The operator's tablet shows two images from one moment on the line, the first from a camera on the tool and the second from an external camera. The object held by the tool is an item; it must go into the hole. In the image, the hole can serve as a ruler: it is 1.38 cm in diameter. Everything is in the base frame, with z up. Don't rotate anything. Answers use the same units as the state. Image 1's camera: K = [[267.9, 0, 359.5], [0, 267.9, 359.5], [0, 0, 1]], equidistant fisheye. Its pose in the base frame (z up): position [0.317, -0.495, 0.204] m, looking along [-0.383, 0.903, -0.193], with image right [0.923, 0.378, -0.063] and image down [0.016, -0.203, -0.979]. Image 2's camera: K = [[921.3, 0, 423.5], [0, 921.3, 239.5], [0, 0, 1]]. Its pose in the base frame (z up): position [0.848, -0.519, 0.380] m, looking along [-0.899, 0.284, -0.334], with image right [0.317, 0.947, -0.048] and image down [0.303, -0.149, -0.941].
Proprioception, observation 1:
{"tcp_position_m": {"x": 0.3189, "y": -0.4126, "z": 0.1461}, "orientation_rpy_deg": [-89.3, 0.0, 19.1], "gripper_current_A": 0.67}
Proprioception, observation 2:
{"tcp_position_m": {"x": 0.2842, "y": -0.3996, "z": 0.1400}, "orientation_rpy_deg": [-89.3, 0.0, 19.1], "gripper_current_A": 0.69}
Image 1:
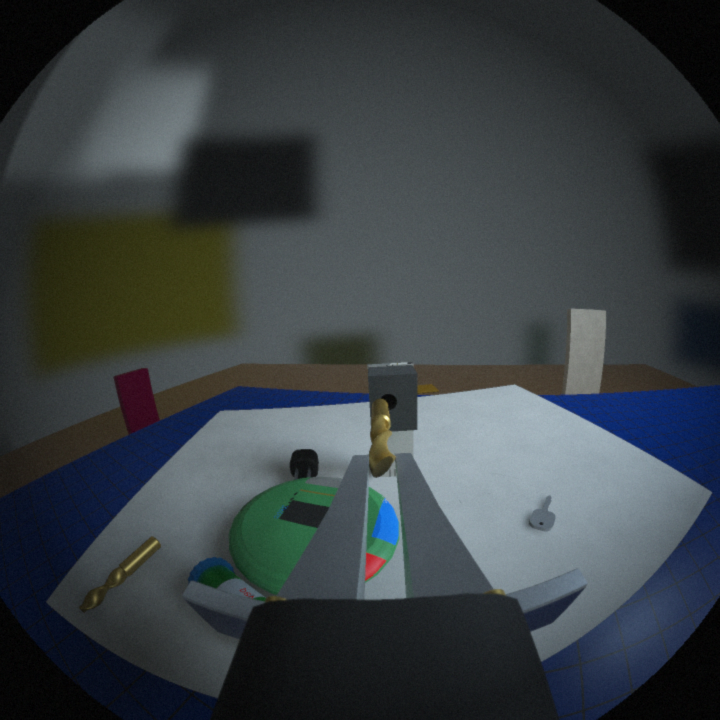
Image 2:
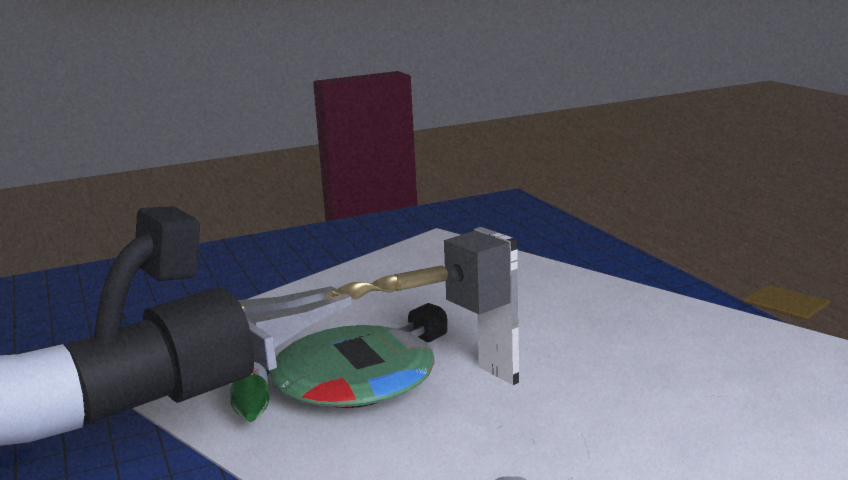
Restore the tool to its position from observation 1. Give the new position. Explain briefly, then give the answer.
Now at {"x": 0.2842, "y": -0.3996, "z": 0.1400}
Move by {"x": 0.0347, "y": -0.0130, "z": 0.0061}
x: 0.2842 + 0.0347 = 0.3189
y: -0.3996 - 0.0130 = -0.4126
z: 0.1400 + 0.0061 = 0.1461
=> {"x": 0.3189, "y": -0.4126, "z": 0.1461}

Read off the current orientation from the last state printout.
[-89.3, 0.0, 19.1]
